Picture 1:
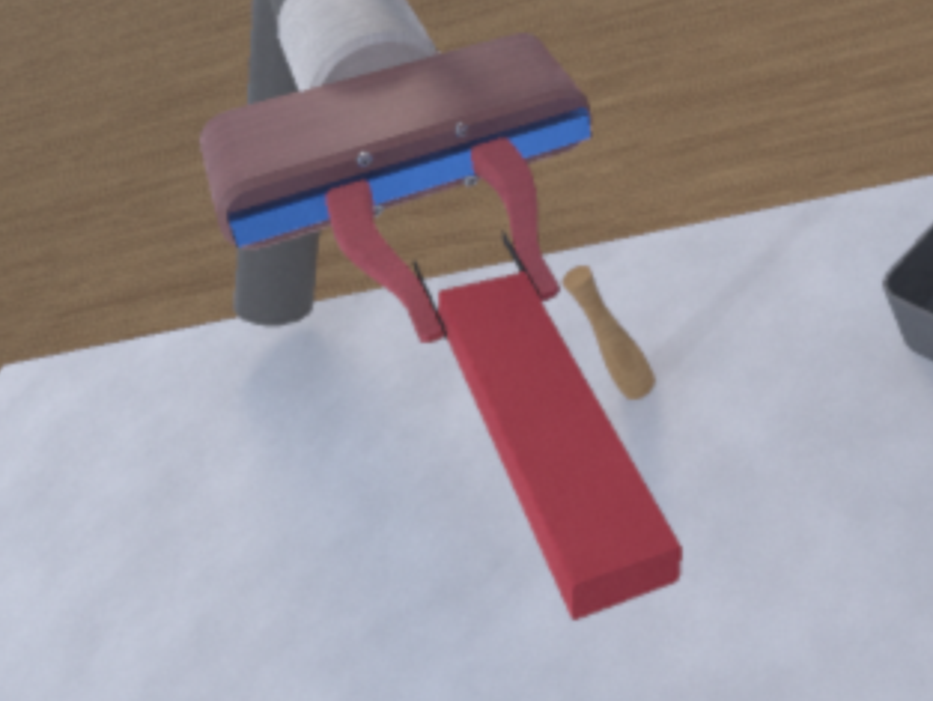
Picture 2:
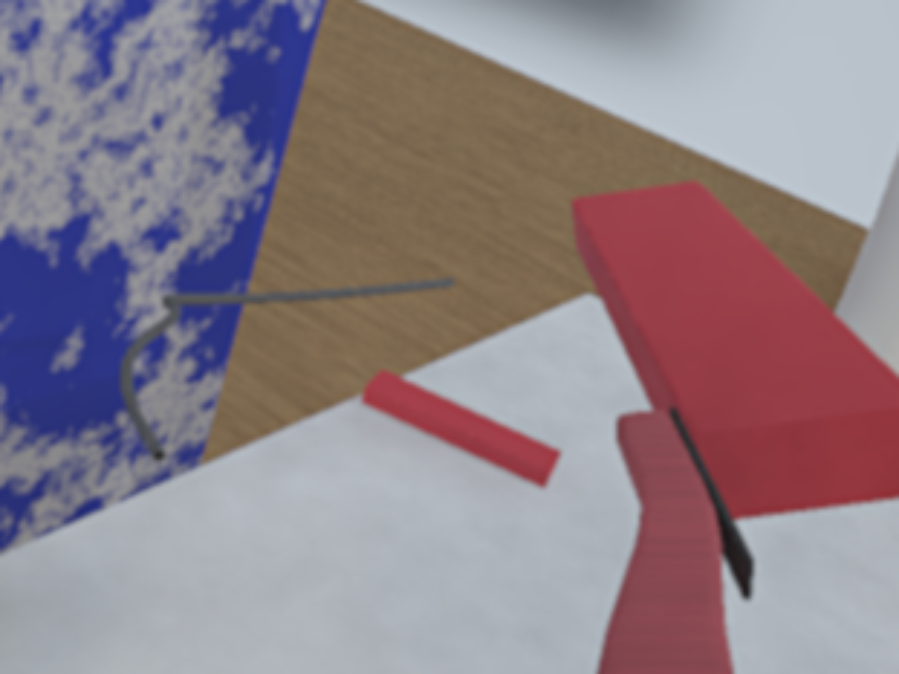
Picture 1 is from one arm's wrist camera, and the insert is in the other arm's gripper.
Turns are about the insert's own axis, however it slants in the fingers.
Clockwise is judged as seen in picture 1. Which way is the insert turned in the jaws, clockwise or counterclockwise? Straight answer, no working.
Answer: Clockwise
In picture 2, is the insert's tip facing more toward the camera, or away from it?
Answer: Away
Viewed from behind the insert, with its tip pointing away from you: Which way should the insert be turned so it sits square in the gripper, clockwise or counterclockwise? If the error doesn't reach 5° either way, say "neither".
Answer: Clockwise
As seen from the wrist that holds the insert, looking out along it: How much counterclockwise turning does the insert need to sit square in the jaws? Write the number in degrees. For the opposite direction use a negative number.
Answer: -8
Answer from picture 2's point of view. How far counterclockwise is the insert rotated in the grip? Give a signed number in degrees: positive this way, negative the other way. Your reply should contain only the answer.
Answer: 8
